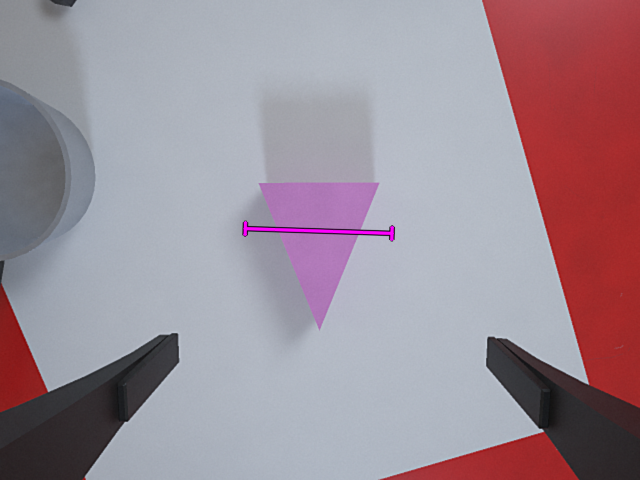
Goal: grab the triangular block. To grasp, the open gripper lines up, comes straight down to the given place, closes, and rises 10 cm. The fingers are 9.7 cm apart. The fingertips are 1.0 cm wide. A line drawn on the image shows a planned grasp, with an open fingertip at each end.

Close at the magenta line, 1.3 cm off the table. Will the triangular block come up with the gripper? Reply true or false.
true
